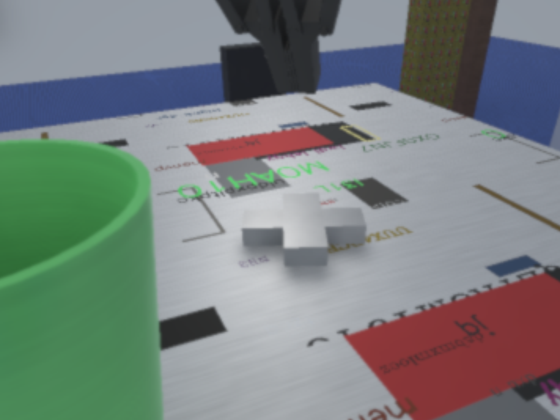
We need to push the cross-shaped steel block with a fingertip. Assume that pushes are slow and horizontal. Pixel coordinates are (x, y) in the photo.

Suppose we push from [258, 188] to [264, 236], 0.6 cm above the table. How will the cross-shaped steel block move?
It slides, and turns counterclockwise by about 40° (seen from above).
